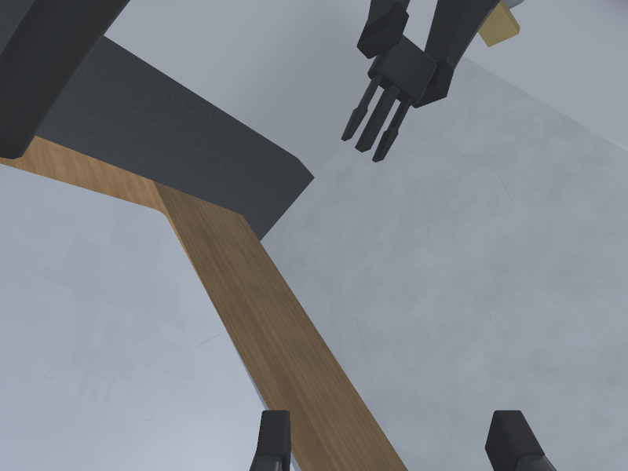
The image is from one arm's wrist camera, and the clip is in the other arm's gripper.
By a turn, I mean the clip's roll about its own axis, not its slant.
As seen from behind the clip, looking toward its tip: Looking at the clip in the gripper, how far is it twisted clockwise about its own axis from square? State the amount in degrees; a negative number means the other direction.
13

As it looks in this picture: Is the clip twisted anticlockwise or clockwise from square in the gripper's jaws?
anticlockwise
